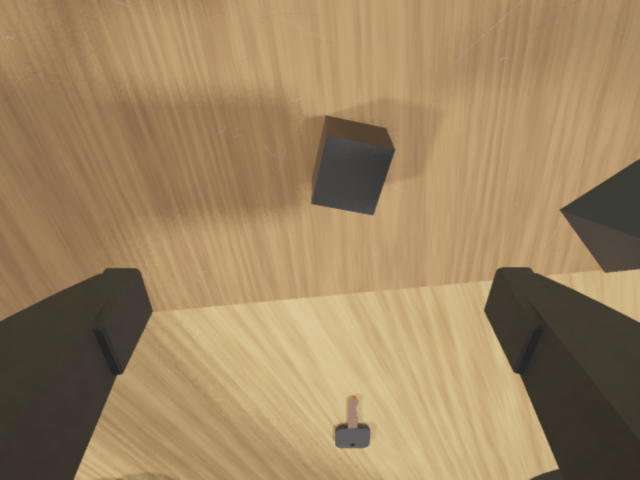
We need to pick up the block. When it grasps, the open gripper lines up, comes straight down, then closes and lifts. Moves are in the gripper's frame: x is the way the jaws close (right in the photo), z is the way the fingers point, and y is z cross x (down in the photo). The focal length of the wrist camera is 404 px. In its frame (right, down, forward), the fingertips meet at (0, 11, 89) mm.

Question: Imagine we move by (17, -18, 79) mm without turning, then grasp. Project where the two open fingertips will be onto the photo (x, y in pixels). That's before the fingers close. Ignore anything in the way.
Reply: (261, 105) and (471, 105)

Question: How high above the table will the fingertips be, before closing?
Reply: 10 mm

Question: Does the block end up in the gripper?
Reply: No

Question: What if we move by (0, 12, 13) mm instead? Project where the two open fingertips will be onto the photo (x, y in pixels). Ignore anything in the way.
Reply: (176, 291) and (460, 291)

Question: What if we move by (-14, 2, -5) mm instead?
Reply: (76, 313) and (430, 312)

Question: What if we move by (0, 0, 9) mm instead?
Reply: (160, 266) and (476, 265)

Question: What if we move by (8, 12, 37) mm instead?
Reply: (225, 239) and (465, 238)

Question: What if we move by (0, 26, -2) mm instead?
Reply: (169, 376) and (467, 375)

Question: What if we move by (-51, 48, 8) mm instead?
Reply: (24, 394) and (272, 393)

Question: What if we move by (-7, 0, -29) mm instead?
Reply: (38, 410) and (506, 409)
